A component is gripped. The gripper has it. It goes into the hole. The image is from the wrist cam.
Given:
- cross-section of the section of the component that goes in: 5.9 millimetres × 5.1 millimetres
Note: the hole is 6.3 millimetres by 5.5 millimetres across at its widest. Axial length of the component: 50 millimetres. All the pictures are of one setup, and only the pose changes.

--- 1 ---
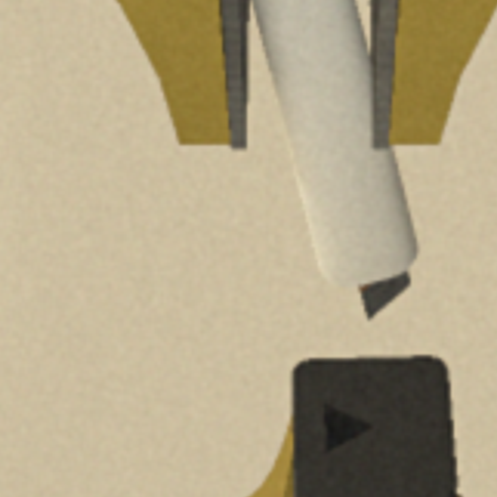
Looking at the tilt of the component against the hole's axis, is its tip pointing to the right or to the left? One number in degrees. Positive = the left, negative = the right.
-10
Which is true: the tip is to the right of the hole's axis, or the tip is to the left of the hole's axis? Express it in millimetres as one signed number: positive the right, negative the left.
+3.3
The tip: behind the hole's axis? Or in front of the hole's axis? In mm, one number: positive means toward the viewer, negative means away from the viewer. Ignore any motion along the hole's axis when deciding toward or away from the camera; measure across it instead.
-0.4
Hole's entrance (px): [341, 427]
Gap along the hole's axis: 26.6 mm

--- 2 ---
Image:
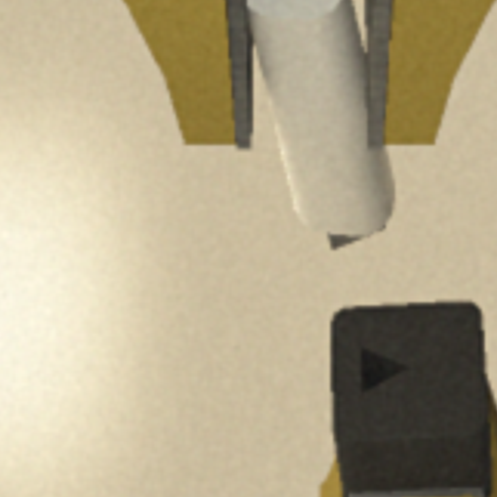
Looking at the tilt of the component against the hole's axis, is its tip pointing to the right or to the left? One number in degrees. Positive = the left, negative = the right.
-2
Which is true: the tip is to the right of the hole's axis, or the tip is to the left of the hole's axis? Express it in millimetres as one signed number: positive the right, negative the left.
-0.7
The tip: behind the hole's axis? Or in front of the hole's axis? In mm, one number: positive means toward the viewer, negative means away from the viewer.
+1.6
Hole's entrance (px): [377, 369]
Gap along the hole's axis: 29.4 mm

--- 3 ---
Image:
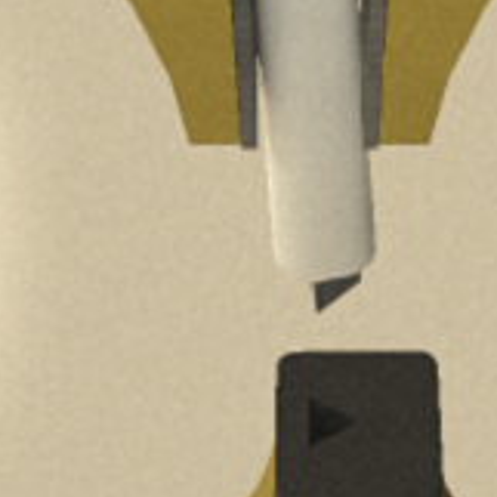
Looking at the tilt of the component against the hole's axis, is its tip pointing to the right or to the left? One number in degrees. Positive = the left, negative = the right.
-2
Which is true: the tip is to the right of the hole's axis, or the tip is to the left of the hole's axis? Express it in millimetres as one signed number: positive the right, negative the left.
+0.4
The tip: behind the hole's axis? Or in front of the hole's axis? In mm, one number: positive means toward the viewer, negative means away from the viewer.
-4.0
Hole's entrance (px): [325, 422]
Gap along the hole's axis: 19.4 mm

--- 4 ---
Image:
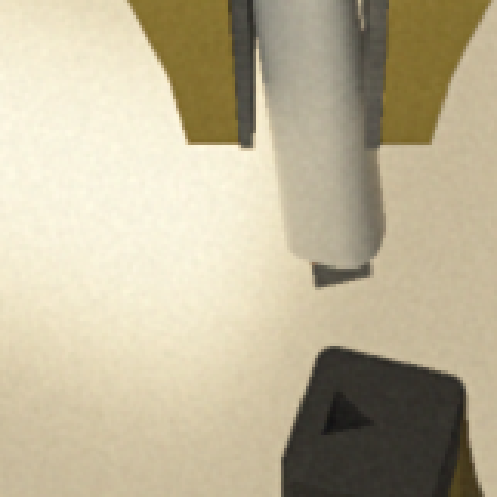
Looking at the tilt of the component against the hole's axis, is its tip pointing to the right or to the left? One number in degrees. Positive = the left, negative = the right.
-5
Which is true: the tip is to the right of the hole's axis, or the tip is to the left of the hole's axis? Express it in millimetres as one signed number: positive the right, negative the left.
-1.0
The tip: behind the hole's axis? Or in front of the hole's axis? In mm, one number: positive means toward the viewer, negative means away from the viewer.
+0.8
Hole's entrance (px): [344, 416]
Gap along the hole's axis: 29.7 mm

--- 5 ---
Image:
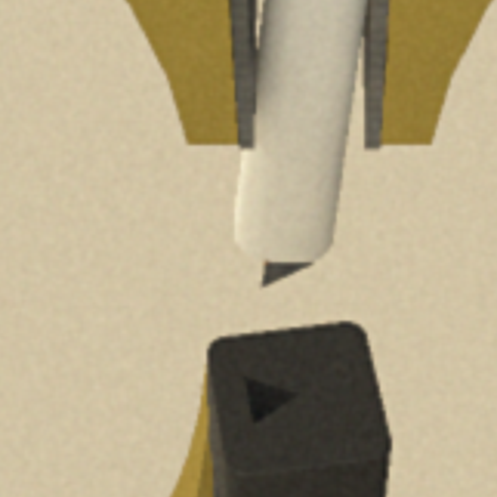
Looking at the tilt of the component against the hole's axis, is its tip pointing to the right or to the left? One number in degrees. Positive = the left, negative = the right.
+3
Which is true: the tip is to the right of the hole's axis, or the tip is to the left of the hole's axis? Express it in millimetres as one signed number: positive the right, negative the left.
+1.0
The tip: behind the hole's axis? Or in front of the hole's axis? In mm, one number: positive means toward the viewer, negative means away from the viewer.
-3.4
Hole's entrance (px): [265, 398]
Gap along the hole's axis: 18.7 mm

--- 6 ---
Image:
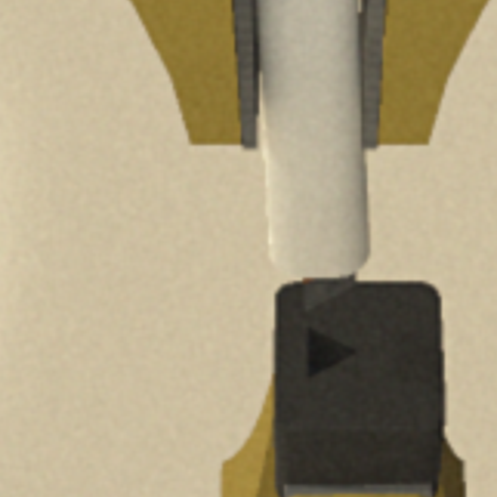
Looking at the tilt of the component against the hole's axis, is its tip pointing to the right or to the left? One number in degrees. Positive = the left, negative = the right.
-2
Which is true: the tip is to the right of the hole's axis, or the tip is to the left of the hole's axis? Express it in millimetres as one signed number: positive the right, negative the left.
-0.3
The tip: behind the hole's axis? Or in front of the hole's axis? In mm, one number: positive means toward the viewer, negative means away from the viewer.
-1.2
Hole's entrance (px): [325, 352]
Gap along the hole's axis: 10.4 mm

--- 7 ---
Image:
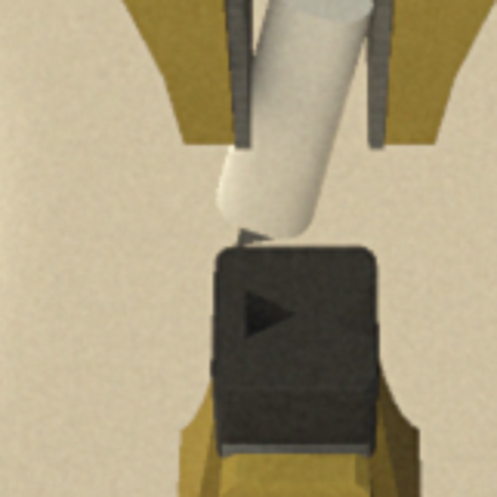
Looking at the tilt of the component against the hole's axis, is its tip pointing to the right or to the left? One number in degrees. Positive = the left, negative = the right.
+7
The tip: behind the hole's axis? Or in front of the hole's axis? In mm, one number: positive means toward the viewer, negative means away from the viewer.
-2.3
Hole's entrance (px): [262, 314]
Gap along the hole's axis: 12.9 mm

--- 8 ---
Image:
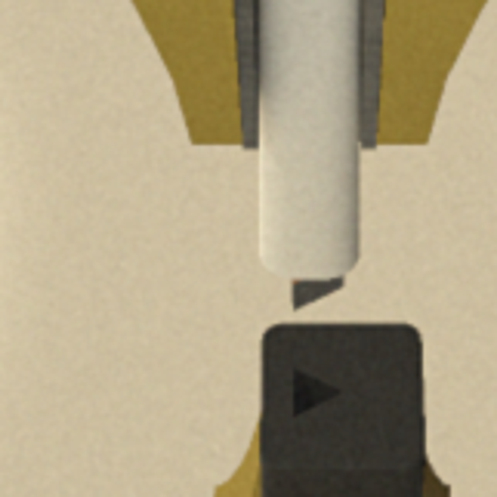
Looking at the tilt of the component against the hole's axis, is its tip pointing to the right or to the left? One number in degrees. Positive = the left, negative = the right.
0
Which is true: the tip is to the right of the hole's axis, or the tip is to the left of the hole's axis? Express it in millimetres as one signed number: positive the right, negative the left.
0.0
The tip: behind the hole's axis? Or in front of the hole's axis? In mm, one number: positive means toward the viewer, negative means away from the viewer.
0.0
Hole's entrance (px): [309, 392]
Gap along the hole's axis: 20.1 mm
